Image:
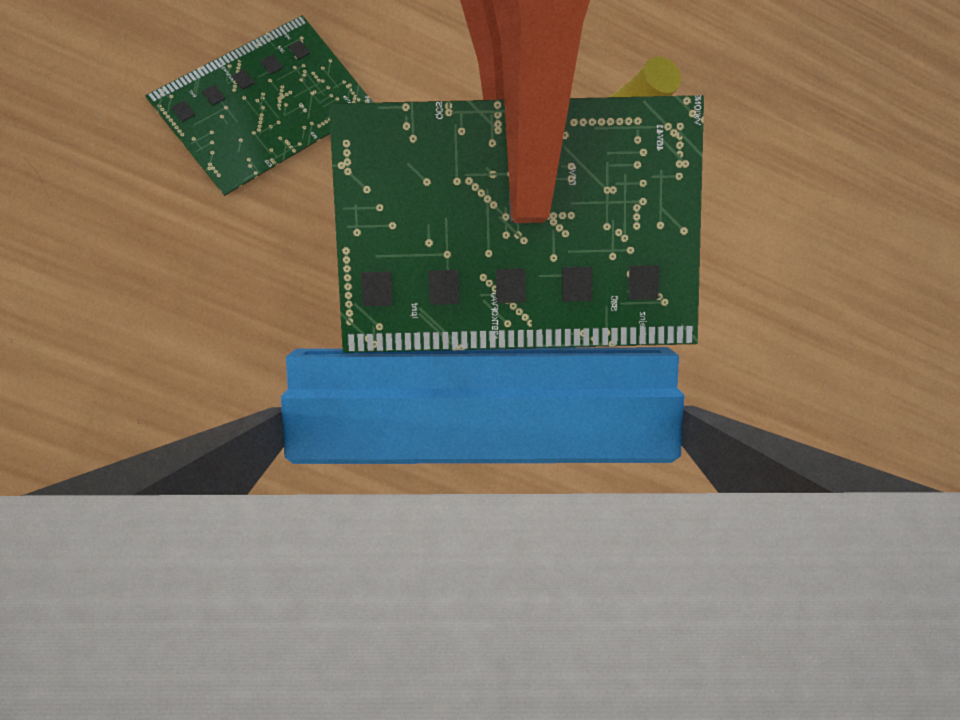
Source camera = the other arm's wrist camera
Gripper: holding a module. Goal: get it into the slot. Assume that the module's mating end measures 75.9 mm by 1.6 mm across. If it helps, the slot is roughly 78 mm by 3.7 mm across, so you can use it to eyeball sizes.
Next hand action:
Move the module 0.008 m to the left and 0.003 m away from the viewer. Then guide it straight in.
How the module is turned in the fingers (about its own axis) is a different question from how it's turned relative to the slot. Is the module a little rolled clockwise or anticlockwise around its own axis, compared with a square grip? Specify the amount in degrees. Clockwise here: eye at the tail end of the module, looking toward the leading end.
11° clockwise
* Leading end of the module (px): (520, 348)
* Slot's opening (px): (482, 352)
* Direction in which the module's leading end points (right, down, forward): [0.02, 0.99, 0.16]
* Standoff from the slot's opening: 0.001 m
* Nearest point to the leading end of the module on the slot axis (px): (482, 345)
